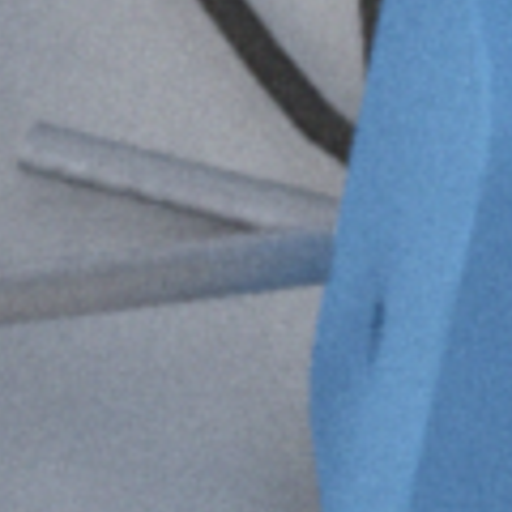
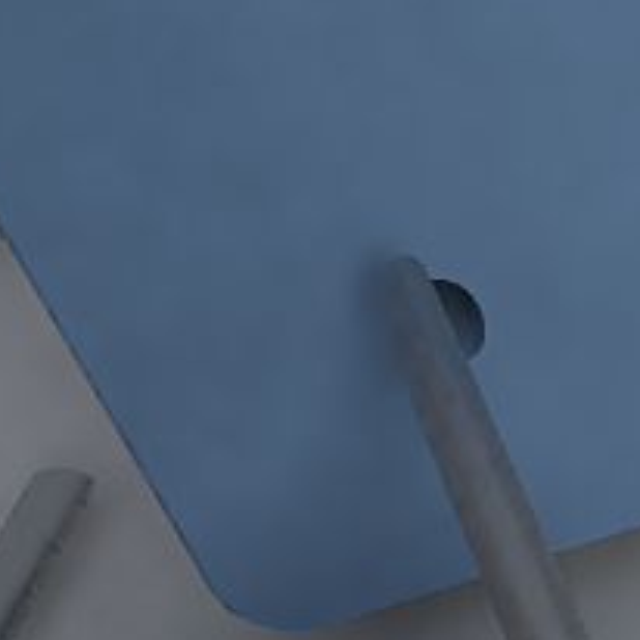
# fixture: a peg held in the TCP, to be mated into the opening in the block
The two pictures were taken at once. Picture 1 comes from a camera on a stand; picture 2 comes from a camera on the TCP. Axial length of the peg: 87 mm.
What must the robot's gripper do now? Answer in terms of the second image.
Tilt the peg's rear end 11° left, pivoting on its leading end. Turn it 15° counterclockwise, as seen from its rear end. Shift the peg 4 mm right and 10 mm to the far side. Then push it straight in.

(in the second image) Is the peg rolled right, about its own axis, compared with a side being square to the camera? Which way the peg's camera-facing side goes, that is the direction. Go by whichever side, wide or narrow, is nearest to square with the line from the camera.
yes

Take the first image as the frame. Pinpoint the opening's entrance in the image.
[375, 333]

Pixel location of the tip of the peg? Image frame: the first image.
[326, 253]

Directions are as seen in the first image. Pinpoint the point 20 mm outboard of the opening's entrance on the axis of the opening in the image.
[215, 325]

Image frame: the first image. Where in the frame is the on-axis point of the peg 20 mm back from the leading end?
[167, 274]

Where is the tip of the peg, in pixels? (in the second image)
[403, 295]

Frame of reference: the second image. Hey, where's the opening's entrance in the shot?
[448, 321]

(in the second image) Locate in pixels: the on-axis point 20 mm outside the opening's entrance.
[462, 450]

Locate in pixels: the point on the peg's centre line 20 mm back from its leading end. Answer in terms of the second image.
[458, 428]

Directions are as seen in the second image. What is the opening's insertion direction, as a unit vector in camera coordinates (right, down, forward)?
[-0.16, -0.51, 0.84]

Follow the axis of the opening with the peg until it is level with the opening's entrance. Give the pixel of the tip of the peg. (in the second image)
[399, 249]

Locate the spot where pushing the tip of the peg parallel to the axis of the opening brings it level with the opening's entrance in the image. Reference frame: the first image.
[389, 257]
